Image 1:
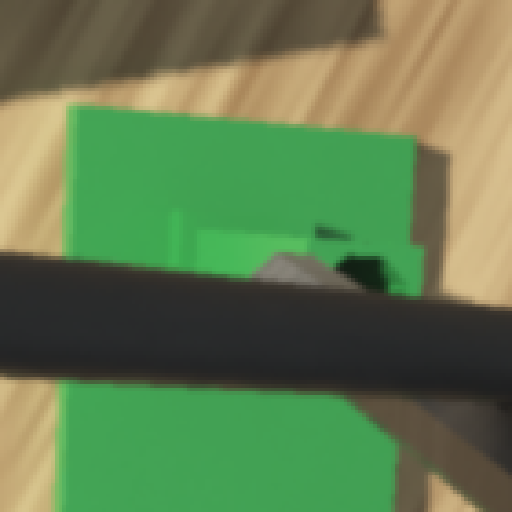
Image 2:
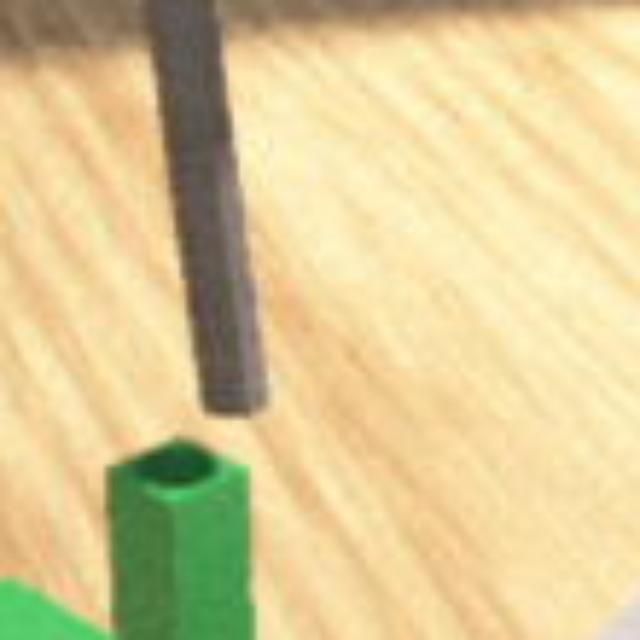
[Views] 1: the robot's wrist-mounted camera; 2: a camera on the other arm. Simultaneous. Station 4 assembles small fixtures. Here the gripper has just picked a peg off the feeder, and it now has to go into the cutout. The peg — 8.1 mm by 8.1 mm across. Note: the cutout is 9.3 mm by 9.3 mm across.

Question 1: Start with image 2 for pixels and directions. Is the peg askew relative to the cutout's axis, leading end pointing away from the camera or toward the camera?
Toward

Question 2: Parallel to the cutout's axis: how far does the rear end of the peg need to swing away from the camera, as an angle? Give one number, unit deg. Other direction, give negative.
-7

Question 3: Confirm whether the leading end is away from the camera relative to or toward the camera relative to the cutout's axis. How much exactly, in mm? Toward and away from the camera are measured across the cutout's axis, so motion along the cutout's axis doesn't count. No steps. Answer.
Away, 5.6 mm

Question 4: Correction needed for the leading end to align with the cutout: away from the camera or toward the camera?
Toward

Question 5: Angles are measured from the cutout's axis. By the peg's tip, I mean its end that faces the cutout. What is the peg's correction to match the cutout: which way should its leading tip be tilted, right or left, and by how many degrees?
Left, 6 degrees

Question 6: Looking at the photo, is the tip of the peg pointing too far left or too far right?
It's pointing too far right.
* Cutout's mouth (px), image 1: (363, 303)
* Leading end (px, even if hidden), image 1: (288, 295)
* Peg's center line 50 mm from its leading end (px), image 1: (472, 432)
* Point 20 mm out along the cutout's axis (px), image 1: (435, 315)
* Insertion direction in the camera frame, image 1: [-0.40, -0.19, 0.90]
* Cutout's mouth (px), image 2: (176, 468)
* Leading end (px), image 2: (236, 408)
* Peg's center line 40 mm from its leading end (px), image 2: (189, 76)
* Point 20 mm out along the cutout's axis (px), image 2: (169, 310)
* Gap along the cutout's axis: 4.7 mm
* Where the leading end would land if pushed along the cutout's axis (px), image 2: (237, 444)
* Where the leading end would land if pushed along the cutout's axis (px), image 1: (274, 292)
